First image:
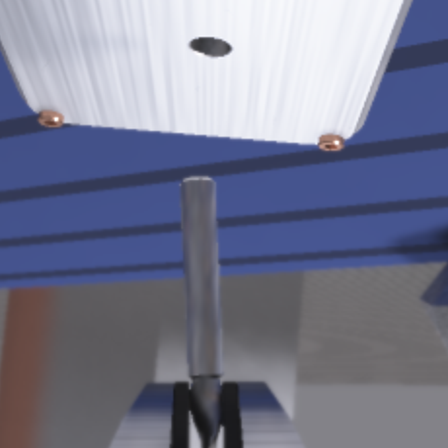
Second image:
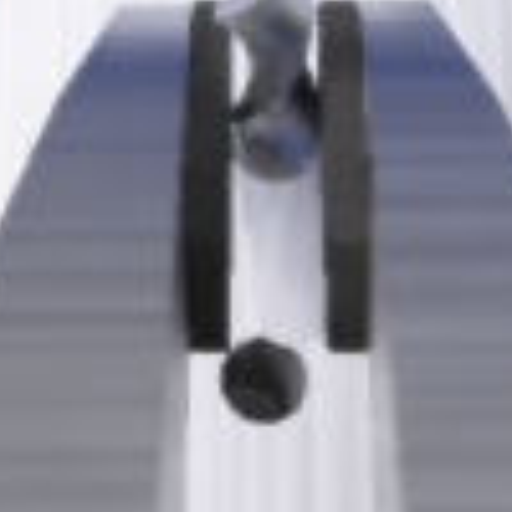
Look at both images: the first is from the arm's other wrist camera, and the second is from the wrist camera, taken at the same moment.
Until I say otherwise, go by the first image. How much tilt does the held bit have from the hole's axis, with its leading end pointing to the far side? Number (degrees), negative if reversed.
-5.5
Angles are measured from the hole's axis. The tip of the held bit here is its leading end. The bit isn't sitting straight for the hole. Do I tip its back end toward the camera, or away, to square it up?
Toward
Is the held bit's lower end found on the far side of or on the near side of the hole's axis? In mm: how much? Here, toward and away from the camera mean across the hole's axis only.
near side, 0.1 mm
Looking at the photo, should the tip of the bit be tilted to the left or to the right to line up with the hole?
To the right.
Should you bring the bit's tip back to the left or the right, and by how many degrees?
The right, 7.9°
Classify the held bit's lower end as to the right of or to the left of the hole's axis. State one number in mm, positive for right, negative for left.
-0.1
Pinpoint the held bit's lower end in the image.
(197, 179)
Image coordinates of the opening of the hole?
(210, 47)
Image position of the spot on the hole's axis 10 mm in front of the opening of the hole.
(204, 107)
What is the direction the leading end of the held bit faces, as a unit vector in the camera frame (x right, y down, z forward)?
[-0.04, -1.00, 0.05]
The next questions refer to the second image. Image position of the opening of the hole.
(264, 379)
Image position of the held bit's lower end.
(293, 312)
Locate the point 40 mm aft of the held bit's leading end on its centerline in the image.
(270, 76)
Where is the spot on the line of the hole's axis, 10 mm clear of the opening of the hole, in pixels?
(276, 350)
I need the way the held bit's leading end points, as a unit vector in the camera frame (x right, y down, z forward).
[0.05, 0.46, 0.89]
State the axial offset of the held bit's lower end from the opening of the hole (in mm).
22.0 mm
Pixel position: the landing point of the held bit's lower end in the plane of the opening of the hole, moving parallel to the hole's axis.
(265, 381)
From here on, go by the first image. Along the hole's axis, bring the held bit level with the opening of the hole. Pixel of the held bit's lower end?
(209, 47)
